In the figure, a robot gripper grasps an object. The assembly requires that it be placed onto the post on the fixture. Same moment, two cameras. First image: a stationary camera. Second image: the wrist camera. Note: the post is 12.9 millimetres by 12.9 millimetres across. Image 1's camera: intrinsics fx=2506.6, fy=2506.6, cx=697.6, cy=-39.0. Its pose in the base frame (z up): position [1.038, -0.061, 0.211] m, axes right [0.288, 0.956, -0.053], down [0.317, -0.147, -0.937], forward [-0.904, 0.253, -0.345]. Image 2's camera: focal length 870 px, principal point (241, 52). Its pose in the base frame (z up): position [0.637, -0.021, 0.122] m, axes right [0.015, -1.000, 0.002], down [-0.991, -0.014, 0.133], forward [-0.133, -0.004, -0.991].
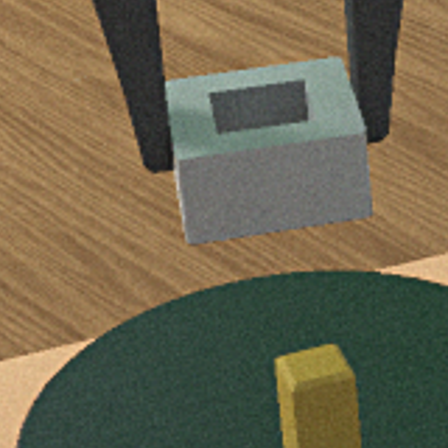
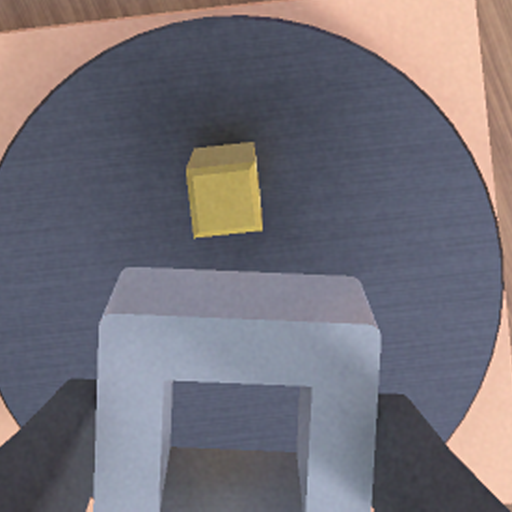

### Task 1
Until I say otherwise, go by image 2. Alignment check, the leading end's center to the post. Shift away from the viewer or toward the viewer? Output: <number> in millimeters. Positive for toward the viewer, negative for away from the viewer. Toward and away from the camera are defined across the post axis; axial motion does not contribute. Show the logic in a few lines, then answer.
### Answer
Image 2: leading end at (236, 388), post at (224, 201)
Image 1: leading end at (271, 189), post at (314, 363)
Let g be the gap along the axis, d the offset away from image 2's camera, and s the offset to the right in image 2
s ≈ 4.2 mm
In image 2 it looks 27.7 mm out along the axis: 0.21 g + 0.98 d - 0.06 s = 27.7
In image 1 it looks 35.5 mm out along the axis: 0.83 g + 0.55 d - 0.03 s = 35.5
Solving: g = 28.0 mm, d = 22.5 mm
Final answer: 22.5
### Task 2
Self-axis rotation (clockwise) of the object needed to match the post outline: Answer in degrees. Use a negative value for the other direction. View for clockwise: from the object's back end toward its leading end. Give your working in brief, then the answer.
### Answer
Across its leading end, its midline runs from (116, 383) to (355, 393)
Matched to the post, that would run from (117, 401) to (355, 375)
So it's rolled about 9° clockwise
Final answer: -9
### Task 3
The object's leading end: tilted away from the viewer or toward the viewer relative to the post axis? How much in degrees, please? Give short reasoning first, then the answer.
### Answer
If it were straight, the object would be seen about 23° from end-on
It's seen about 26° from end-on
Its back end leans 26 - 23 = 3° away from the viewer, so its leading end points toward the viewer
Final answer: Toward, 3 degrees
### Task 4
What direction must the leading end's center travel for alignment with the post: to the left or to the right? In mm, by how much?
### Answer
Left, 4.2 mm
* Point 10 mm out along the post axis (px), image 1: (310, 320)
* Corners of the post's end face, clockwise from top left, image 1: (281, 356), (331, 343), (347, 370), (296, 383)
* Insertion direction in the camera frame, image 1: [0.01, 0.91, 0.42]
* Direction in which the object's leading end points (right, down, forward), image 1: [0.03, 0.92, 0.39]
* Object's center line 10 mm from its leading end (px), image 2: (235, 421)
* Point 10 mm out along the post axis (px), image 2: (222, 213)
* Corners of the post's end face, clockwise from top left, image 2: (192, 176), (249, 170), (255, 226), (199, 232)
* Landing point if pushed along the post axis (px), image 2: (238, 324)
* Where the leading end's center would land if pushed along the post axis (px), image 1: (282, 306)
